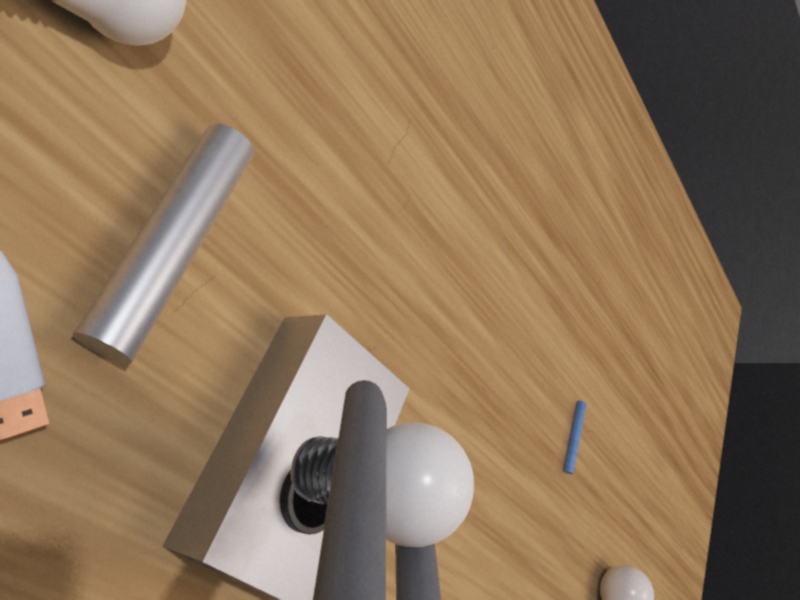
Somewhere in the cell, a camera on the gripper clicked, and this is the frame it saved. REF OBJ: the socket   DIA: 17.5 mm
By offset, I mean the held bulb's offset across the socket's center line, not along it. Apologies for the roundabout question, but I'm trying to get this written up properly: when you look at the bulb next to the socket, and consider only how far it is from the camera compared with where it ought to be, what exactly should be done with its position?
Move it farther from the camera
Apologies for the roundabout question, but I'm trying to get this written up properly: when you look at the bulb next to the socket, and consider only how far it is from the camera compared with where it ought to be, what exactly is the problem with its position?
It's too close to the camera
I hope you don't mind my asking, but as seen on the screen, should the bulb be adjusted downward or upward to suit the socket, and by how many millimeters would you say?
Downward, 7 mm
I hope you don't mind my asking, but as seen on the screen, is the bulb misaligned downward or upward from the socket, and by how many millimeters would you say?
Upward, 7 mm
